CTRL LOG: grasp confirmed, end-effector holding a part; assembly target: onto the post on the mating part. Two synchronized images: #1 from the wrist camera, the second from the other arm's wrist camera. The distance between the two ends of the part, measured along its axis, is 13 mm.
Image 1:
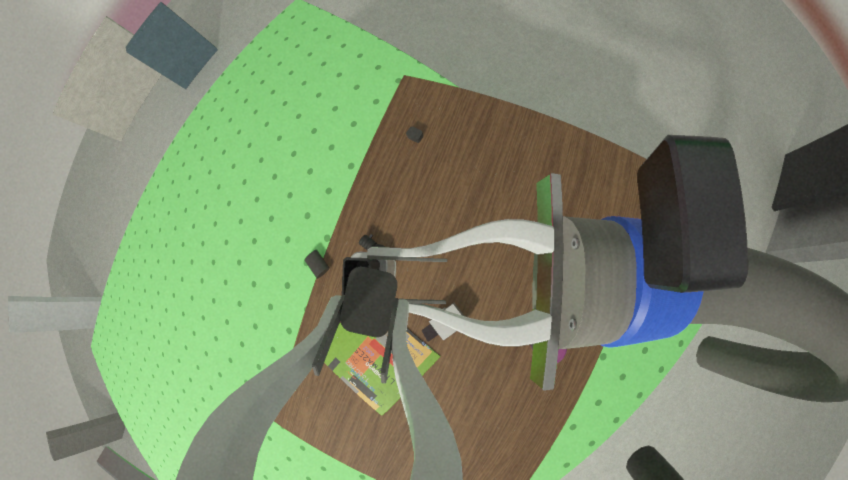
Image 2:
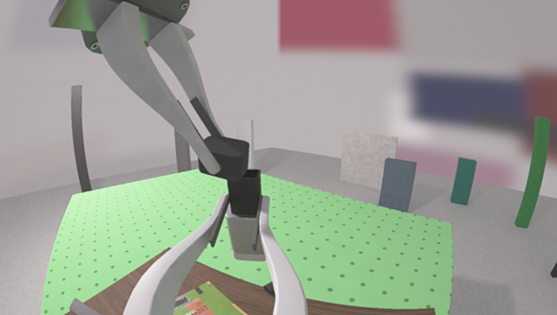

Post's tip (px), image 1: (355, 279)
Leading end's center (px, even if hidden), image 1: (370, 302)
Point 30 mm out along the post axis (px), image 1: (331, 282)
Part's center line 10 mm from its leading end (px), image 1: (369, 302)
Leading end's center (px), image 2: (223, 168)
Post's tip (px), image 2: (243, 173)
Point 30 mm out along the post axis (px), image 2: (240, 115)
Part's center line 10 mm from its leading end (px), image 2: (223, 150)
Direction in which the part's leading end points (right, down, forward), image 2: [-0.13, 0.86, 0.49]
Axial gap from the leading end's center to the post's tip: 5.8 mm
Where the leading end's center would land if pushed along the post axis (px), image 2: (224, 179)
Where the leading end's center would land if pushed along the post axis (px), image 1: (373, 301)

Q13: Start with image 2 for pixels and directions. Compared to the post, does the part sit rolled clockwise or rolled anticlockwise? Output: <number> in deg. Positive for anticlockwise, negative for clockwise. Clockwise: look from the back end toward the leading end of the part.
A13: -9

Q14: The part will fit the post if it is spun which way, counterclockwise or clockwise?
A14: counterclockwise

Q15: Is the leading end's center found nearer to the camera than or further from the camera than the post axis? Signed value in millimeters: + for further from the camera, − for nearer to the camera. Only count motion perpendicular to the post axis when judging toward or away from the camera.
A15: -4.7

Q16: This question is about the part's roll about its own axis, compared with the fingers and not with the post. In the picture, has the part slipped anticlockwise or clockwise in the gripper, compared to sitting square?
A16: clockwise

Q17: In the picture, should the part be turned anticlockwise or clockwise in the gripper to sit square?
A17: anticlockwise

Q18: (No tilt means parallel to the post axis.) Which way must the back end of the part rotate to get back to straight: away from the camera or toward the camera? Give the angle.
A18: Away from the camera, 11°

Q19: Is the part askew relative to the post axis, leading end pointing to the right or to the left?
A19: Left

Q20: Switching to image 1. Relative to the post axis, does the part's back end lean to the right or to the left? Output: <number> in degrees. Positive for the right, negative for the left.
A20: 9
